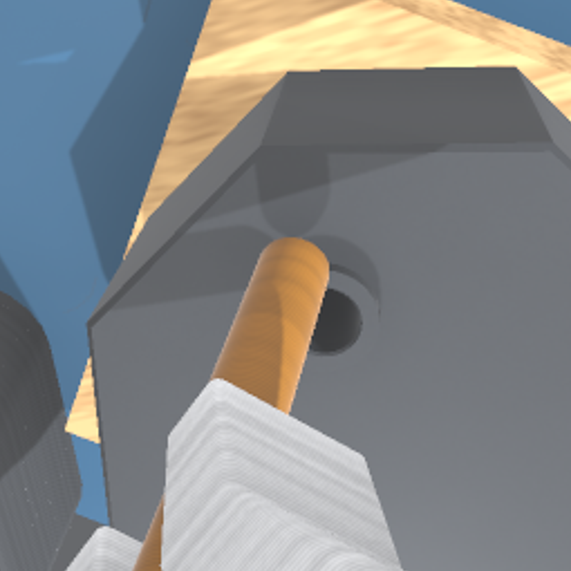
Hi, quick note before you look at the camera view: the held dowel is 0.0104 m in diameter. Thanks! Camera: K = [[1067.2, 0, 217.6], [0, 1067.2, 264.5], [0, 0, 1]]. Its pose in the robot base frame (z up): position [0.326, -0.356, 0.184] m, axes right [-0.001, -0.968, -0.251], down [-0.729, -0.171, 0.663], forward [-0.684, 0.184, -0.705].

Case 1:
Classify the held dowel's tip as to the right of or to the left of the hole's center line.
Left
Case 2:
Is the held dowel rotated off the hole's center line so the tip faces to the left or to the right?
Right
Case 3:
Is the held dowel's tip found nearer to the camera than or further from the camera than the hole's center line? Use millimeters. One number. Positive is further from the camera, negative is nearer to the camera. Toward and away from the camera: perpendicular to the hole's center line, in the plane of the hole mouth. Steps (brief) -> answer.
Tip at x=295, y=264, hole at x=322, y=321
Gap along the axis ≈ 1.8 mm
Pushed straight in, it lands at x=296, y=259
Its miss has a component of 57.2 px nearer to the camera
Scale that way ≈ 6.13 px/mm
Offset = 57.2 / 6.13 = 9.3 mm
Answer: -9.3
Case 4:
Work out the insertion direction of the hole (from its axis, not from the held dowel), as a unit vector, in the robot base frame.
[-0.34, 0.09, -0.94]
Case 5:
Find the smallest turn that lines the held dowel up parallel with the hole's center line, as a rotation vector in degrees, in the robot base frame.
[5, 10, -1]
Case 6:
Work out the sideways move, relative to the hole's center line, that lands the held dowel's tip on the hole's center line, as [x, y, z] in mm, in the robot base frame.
[-9.1, -5.1, 2.8]
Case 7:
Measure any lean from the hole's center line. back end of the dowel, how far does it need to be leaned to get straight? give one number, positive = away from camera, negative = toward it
-10°
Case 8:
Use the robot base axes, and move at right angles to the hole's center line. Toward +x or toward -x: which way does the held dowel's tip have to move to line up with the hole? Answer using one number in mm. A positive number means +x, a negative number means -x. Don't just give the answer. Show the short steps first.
Move to the right ≈ 5.3 mm, along [-0.06, -1.00, -0.08]
Move further from the camera ≈ 9.3 mm, along [-0.94, 0.03, 0.35]
x: 5.3 × -0.06 + 9.3 × -0.94 = -9.1 mm
Answer: -9.1
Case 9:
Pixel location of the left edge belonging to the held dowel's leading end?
x=268, y=258
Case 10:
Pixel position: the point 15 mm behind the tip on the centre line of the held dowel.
x=274, y=322
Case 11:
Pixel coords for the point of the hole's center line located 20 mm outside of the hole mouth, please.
x=314, y=387
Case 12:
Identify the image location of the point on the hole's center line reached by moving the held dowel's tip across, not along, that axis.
x=322, y=327
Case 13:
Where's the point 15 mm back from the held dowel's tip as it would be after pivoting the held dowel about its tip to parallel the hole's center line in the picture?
x=286, y=308
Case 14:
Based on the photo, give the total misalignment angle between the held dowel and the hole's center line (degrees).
11°
